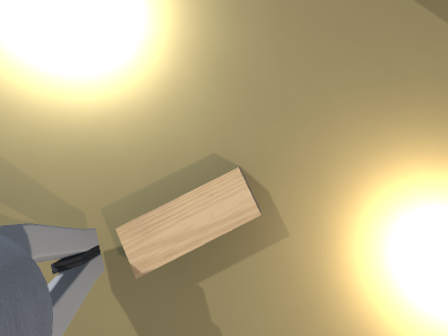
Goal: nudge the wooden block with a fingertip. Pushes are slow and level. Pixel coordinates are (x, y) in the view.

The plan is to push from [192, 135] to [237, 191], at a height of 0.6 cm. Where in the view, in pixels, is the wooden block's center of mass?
[192, 218]

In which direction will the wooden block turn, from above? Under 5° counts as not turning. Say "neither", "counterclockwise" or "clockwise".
clockwise
